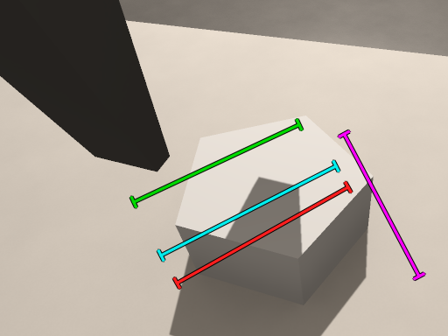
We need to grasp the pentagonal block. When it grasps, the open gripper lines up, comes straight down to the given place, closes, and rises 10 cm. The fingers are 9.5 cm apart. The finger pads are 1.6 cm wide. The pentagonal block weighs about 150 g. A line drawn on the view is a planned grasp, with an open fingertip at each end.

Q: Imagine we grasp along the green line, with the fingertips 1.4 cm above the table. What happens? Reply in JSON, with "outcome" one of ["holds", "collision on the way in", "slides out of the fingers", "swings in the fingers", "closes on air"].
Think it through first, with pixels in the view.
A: Open fingertips: [133, 202] and [299, 124]
Way in: clear.
The fingers overlap it by 2.2 cm from their tips.
They meet a corner or a slope.
That's too steep for friction to hold.
Answer: {"outcome": "slides out of the fingers"}
